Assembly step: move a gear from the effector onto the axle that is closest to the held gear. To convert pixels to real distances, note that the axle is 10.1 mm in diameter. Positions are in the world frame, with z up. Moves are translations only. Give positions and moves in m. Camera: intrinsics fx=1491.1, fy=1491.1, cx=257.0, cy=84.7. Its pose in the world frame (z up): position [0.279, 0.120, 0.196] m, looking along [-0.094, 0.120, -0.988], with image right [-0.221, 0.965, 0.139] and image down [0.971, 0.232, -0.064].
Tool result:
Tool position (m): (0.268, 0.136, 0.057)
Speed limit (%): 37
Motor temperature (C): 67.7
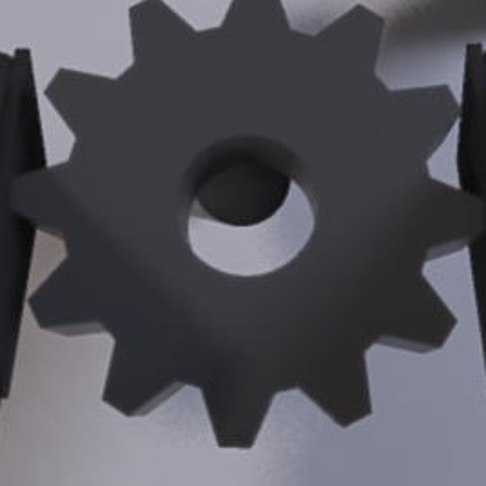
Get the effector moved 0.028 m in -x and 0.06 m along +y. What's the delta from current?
(-0.028, 0.060, 0.000)
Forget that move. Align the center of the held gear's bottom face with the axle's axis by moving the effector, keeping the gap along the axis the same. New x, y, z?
(0.263, 0.135, 0.057)
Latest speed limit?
37%
